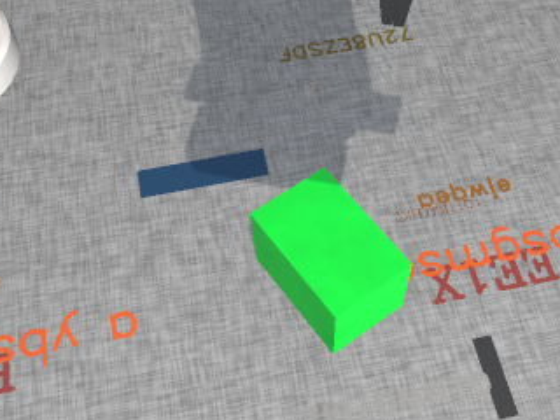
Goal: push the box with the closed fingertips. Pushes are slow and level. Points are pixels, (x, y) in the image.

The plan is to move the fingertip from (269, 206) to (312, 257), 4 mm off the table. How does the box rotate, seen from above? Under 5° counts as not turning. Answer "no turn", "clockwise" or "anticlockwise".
no turn
